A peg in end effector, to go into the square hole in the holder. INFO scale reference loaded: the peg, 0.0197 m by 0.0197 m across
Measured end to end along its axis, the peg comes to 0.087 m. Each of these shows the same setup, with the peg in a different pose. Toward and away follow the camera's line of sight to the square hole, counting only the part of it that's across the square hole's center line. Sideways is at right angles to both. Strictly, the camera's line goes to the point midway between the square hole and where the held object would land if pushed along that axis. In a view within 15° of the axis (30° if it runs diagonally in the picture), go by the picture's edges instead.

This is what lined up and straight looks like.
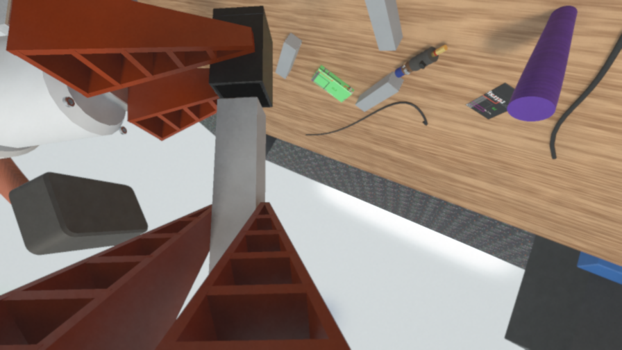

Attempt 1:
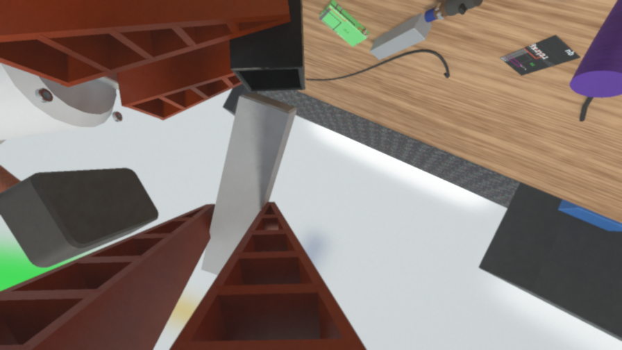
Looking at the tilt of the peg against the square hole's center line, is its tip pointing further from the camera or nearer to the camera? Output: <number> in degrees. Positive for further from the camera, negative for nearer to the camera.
-23.6
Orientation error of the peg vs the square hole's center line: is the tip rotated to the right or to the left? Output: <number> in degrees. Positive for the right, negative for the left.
17.3
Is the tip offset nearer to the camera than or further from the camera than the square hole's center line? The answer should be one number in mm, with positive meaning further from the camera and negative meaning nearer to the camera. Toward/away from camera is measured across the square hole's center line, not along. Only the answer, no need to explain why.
-1.8
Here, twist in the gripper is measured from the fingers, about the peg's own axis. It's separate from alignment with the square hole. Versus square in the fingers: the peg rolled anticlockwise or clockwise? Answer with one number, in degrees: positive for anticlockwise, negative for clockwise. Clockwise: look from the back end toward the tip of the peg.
4.6
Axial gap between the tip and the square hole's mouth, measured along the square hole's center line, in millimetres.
8.7 mm

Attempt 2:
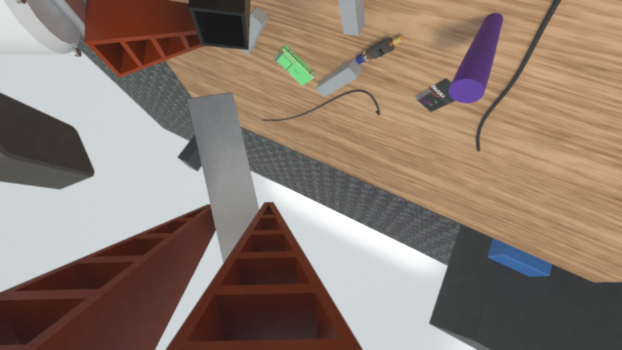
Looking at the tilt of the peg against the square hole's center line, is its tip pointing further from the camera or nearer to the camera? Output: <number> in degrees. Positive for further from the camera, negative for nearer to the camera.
-4.1
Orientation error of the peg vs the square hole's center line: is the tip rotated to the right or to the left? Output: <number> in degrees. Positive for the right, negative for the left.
-15.0
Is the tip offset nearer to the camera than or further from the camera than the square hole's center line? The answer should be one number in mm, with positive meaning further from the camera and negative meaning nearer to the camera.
-2.3
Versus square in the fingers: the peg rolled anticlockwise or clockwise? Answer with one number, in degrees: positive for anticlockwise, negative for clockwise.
-13.6
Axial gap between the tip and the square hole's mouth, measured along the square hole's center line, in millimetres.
42.7 mm
